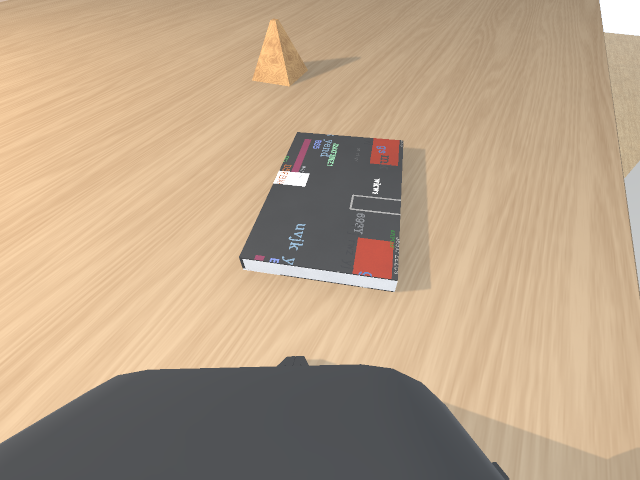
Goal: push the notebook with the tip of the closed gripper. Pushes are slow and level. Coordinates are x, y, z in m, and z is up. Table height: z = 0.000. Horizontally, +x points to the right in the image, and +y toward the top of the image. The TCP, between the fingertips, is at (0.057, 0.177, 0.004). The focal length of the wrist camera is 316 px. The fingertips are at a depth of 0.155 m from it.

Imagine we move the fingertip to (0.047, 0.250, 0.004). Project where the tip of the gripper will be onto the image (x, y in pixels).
(285, 247)

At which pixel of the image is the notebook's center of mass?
(335, 195)

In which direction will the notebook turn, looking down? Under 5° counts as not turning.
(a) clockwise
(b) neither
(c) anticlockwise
a
